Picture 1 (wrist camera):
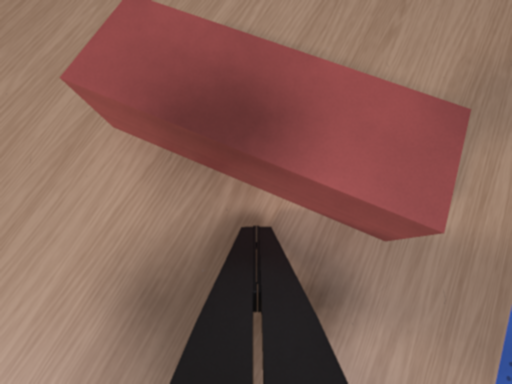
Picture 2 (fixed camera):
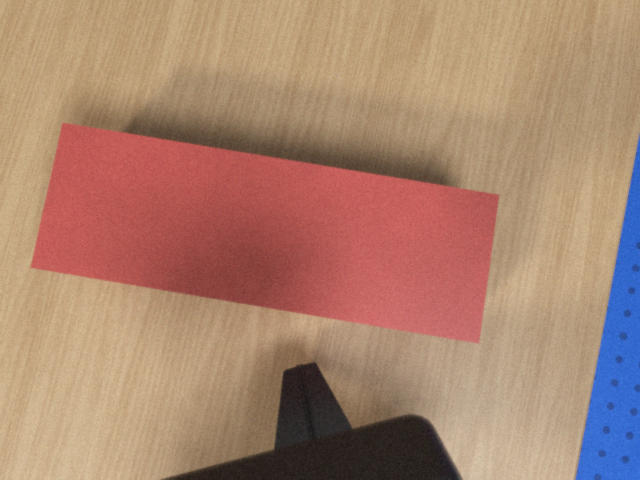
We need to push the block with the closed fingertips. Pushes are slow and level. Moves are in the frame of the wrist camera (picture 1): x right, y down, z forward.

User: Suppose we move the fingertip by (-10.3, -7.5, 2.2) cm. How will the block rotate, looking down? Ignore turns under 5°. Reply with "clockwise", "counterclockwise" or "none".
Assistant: none

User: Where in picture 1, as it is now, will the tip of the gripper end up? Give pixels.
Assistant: (80, 99)
